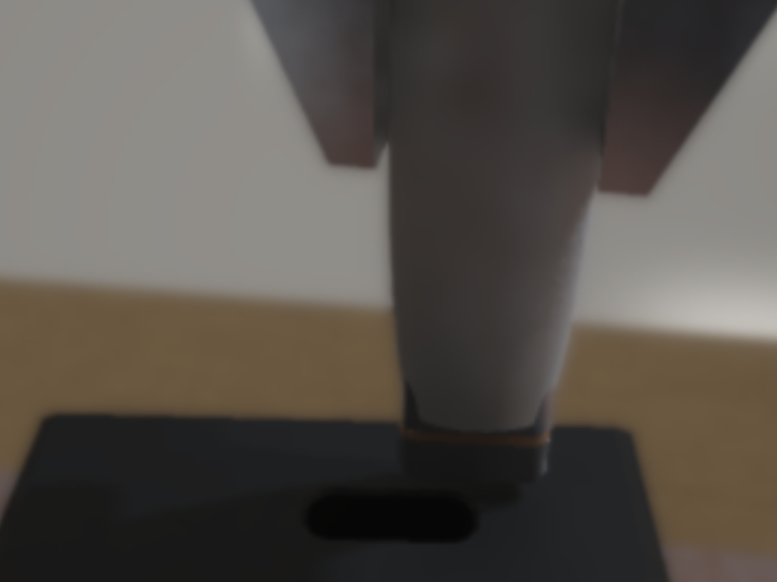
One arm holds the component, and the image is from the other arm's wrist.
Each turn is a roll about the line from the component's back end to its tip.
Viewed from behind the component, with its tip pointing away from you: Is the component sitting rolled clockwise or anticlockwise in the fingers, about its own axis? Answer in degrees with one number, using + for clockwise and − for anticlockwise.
-7

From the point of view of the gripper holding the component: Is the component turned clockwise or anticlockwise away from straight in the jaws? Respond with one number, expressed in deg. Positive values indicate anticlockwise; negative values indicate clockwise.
7
